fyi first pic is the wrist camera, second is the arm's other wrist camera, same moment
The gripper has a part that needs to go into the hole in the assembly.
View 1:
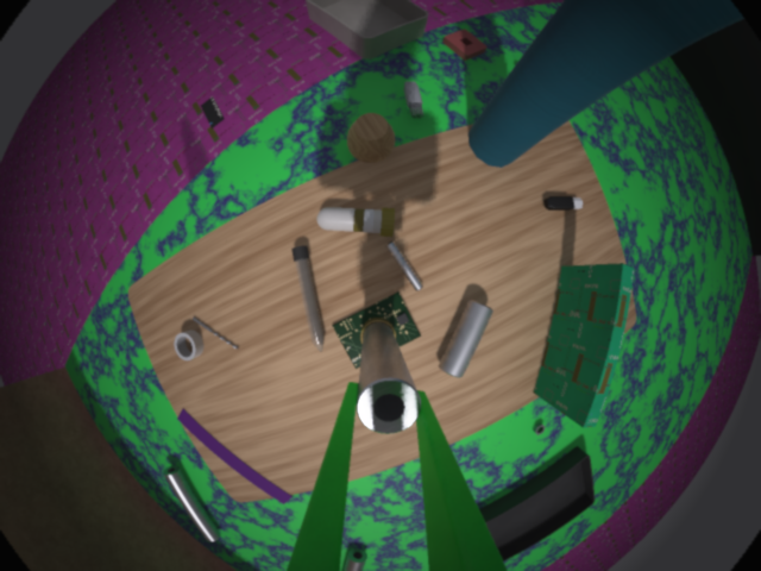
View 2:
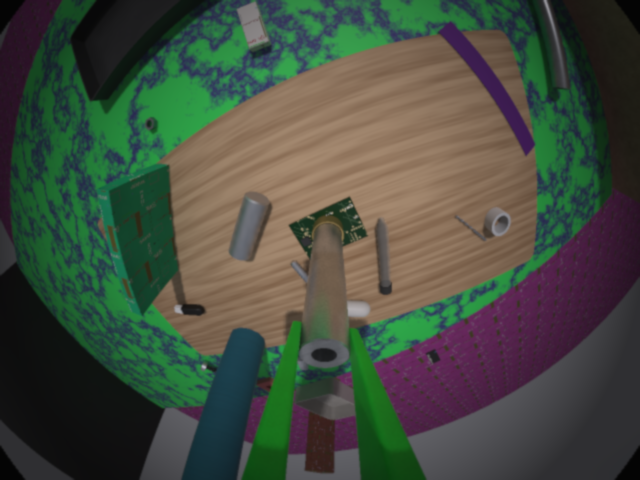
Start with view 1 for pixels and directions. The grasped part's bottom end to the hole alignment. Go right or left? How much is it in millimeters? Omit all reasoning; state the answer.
Left, 0.1 mm
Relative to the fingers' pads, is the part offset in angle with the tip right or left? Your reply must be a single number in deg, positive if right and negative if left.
0
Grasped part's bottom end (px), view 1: (378, 337)
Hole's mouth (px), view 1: (378, 337)
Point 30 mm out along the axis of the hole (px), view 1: (379, 345)
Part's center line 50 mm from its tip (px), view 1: (380, 353)
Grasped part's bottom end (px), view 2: (327, 236)
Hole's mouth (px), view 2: (327, 236)
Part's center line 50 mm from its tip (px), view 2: (326, 265)
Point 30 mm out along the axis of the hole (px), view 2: (327, 252)
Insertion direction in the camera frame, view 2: [0.04, -0.47, 0.88]
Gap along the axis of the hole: 0.3 mm
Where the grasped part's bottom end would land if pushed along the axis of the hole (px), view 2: (327, 236)
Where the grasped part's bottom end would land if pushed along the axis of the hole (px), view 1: (378, 337)
